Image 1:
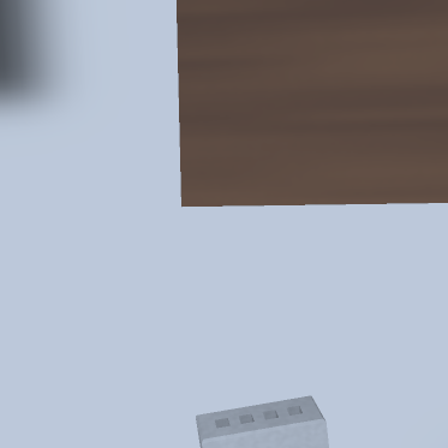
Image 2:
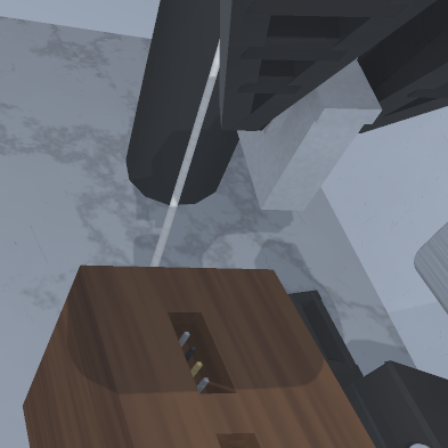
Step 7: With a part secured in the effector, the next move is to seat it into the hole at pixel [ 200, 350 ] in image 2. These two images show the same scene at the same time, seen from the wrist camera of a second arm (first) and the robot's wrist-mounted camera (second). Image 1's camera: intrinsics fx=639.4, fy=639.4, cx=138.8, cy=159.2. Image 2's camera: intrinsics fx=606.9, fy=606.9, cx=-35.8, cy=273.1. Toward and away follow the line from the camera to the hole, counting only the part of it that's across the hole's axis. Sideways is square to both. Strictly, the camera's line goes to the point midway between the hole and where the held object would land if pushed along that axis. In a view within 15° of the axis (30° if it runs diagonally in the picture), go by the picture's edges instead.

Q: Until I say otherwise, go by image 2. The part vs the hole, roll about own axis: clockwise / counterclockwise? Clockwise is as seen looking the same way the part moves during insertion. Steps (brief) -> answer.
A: Across its leading end, its midline runs from [247, 169] to [287, 170]
Matched to the hole, that would run from [248, 171] to [286, 168]
So it's rolled about 8° clockwise
=> Clockwise
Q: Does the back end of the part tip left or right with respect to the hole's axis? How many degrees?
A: Left, 2 degrees
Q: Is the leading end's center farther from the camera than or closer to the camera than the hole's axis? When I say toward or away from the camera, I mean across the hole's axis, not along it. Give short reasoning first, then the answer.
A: Image 2: leading end at [267, 169], hole at [200, 350]
Image 1: leading end at [258, 416], hole at [340, 179]
Let g be the gap along the axis, d the offset away from image 2's camera, and s the offset to the right in image 2
s ≈ -6.6 mm
In image 2 it looks 25.6 mm out along the axis: 0.7 g + 0.71 d + 0.03 s = 25.6
In image 1 it looks 29.0 mm out along the axis: 1.0 g + 0.08 d + 0.05 s = 29.0
Solving: g = 28.7 mm, d = 8.1 mm
=> Farther
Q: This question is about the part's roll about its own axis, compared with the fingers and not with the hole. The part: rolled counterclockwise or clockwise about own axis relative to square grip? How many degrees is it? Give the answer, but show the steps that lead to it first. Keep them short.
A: Across its leading end, its midline runs from [247, 169] to [287, 170]
Square in the fingers, that would run from [247, 169] to [287, 170]
So it's rolled about 0°
=> 0 degrees
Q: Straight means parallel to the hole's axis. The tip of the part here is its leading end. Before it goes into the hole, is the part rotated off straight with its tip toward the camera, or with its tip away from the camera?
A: It's rotated with its tip away from the camera.
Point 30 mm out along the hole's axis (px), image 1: [342, 424]
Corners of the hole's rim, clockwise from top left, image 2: [167, 312], [201, 312], [236, 393], [199, 393]
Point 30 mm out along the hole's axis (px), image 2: [301, 214]
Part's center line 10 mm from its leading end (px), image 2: [300, 112]
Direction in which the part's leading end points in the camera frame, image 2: [0.00, 0.57, 0.82]
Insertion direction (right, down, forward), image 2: [-0.14, 0.66, 0.74]
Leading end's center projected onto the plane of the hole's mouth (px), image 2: [183, 301]
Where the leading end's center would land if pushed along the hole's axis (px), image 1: [254, 181]
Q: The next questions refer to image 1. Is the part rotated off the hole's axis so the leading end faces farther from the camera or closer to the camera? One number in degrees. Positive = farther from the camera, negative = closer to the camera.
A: -9
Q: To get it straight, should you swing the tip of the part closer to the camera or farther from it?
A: farther
